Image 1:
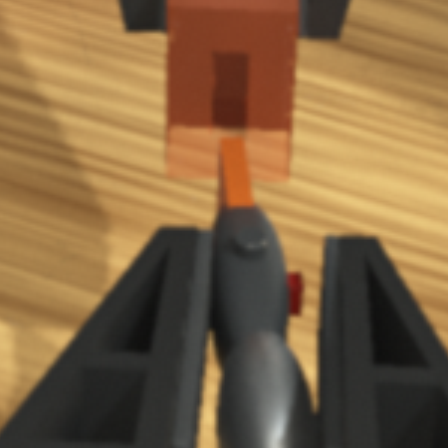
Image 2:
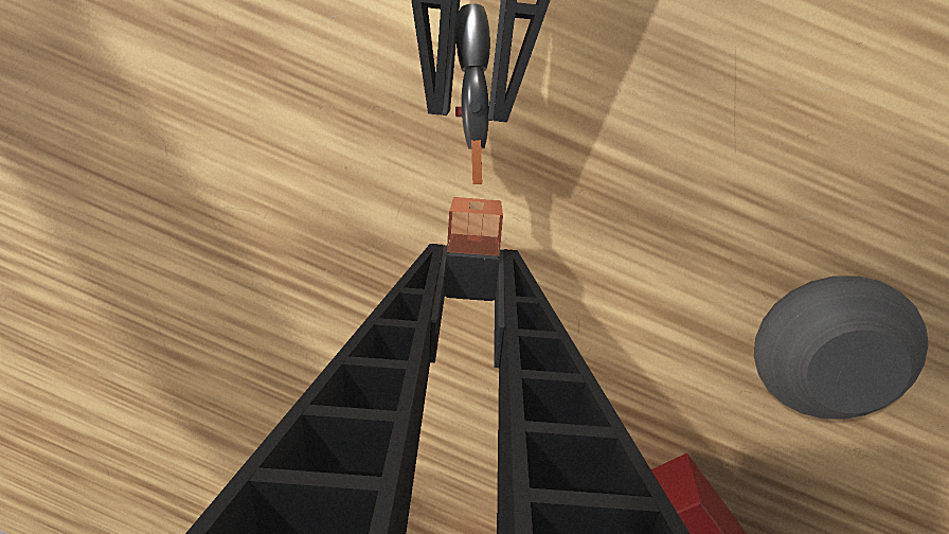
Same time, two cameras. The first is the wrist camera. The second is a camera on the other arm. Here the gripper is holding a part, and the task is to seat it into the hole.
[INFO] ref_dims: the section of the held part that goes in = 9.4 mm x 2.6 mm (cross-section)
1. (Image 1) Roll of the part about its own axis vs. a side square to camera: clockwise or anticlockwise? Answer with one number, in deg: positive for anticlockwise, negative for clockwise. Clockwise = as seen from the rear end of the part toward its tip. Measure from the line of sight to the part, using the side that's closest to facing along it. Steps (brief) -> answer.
Across its tip, its midline runs from (218, 169) to (240, 169)
Square to the camera, that would run from (218, 171) to (240, 168)
So it's rolled about 8° clockwise
=> -8
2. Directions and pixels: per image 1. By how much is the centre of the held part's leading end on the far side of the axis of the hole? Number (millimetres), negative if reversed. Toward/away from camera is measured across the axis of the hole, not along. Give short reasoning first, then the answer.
Image 1: tip at (229, 169), hole at (230, 97)
Image 2: tip at (477, 184), hole at (476, 205)
Let g be the gap along the axis, d the offset away from image 1's camera, and s the offset to the right in image 1
s ≈ 0.2 mm
In image 1 it looks 7.8 mm out along the axis: 0.46 g + 0.89 d = 7.8
In image 2 it looks 5.9 mm out along the axis: 0.98 g + 0.19 d = 5.9
Solving: g = 4.8 mm, d = 6.3 mm
=> 6.3
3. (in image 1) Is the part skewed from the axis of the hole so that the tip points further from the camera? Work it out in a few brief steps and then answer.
Tip at (229, 169)
30 mm back along its center line: (257, 366)
If it were straight, that would be at (224, 329)
The difference has a component of 39.1 px further from the camera
At about 8.6 px/mm, that's 39.1 / 8.6 = 4.5 mm
Its rear end leans asin(4.5 / 30) = 9° that way, so its tip points nearer to the camera
=> No
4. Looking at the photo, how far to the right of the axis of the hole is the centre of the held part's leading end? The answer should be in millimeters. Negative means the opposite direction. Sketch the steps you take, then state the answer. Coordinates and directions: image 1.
Tip at (229, 169), hole at (230, 97)
Gap along the axis ≈ 4.8 mm
Pushed straight in, it lands at (230, 147)
Its miss has a component of 1.7 px to the right
Scale that way ≈ 9.14 px/mm
Offset = 1.7 / 9.14 = 0.2 mm
=> 0.2
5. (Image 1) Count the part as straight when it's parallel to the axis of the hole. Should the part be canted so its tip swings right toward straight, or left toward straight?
Right
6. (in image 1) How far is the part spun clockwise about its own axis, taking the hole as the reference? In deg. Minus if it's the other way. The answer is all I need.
0
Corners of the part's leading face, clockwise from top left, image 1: (219, 136), (242, 136), (239, 201), (216, 201)
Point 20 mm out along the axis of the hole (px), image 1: (227, 191)
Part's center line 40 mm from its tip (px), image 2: (473, 36)
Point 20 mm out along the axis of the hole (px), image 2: (482, 131)
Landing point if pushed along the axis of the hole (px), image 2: (476, 201)
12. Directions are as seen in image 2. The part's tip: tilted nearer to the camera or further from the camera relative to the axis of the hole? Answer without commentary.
Nearer
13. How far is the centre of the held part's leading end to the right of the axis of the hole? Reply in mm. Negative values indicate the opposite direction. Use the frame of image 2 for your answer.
-0.2
